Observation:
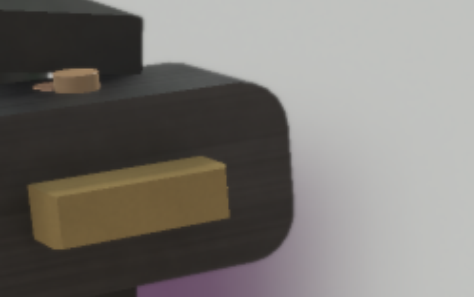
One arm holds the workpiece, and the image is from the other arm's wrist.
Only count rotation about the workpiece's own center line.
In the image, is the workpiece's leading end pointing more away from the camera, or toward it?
toward
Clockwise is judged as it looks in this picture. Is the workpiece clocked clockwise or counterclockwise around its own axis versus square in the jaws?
counterclockwise
